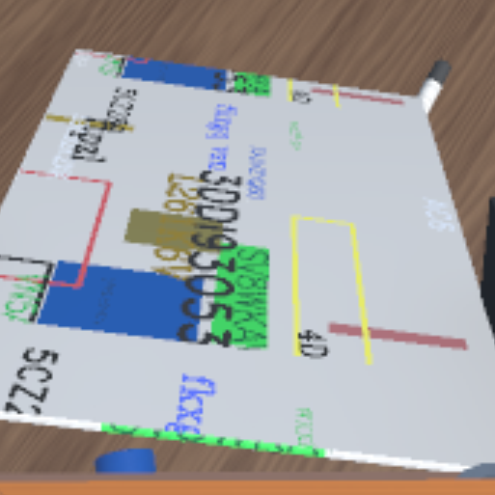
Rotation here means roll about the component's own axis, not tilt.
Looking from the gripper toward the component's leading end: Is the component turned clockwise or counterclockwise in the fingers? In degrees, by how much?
8 deg clockwise
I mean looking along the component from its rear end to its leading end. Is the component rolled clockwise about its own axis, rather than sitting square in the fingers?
Yes
